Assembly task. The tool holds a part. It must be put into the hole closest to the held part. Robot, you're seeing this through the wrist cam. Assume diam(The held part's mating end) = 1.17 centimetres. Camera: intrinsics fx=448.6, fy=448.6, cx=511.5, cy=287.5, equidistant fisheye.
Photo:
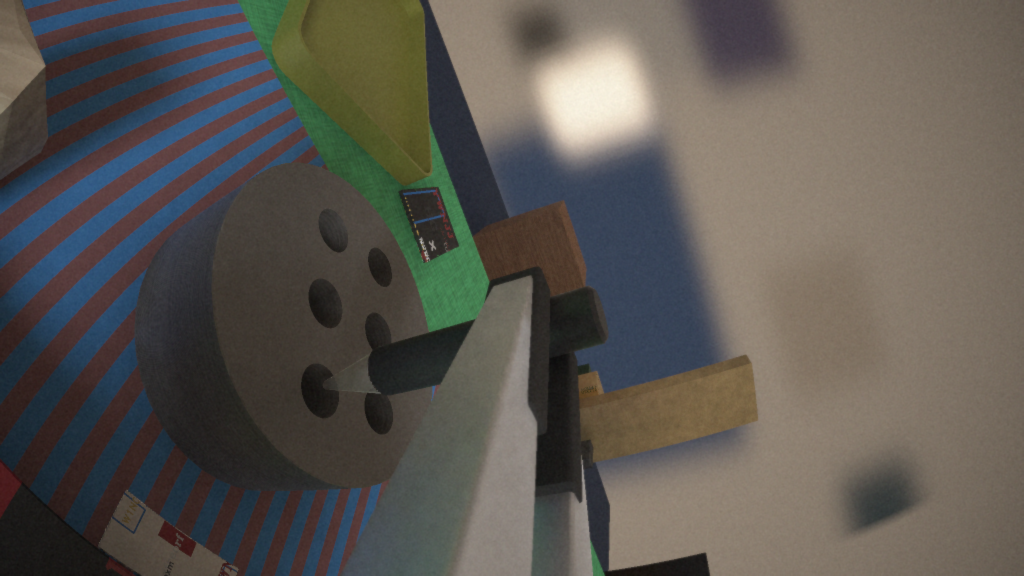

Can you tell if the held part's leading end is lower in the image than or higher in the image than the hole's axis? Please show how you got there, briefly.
Tip at (325, 385), hole at (320, 390)
Gap along the axis ≈ 0.2 mm
Pushed straight in, it lands at (324, 385)
Its miss has a component of 4.2 px up in the image
Scale that way ≈ 3.51 px/mm
Offset = 4.2 / 3.51 = 1.2 mm
So: Higher

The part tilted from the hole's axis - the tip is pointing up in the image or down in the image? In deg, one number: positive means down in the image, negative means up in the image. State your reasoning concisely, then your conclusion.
Tip at (325, 385)
50 mm back along its center line: (478, 346)
If it were straight, that would be at (481, 347)
The difference has a component of 1.4 px up in the image
At about 4.24 px/mm, that's 1.4 / 4.24 = 0.3 mm
Its rear end leans asin(0.3 / 50) = 0° that way
So: 0

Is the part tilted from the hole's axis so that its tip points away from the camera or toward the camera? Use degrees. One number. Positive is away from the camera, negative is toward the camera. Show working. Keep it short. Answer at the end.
Tip at (325, 385)
50 mm back along its center line: (478, 346)
If it were straight, that would be at (481, 347)
The difference has a component of 2.8 px toward the camera
At about 1.54 px/mm, that's 2.8 / 1.54 = 1.8 mm
Its rear end leans asin(1.8 / 50) = 2° that way, so its tip points away from the camera
So: +2

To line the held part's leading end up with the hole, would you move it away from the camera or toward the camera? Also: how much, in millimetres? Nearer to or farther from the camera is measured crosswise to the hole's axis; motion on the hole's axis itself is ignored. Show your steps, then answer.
Tip at (325, 385), hole at (320, 390)
Gap along the axis ≈ 0.2 mm
Pushed straight in, it lands at (324, 385)
Its miss has a component of 5.2 px away from the camera
Scale that way ≈ 2.27 px/mm
Offset = 5.2 / 2.27 = 2.3 mm
So: Toward, 2.3 mm

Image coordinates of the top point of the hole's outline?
(314, 363)

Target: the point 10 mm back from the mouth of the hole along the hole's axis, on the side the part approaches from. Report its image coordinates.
(346, 384)

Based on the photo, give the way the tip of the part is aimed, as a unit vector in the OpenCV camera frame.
[-0.91, 0.28, 0.30]

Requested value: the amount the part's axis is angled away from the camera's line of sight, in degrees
46 degrees
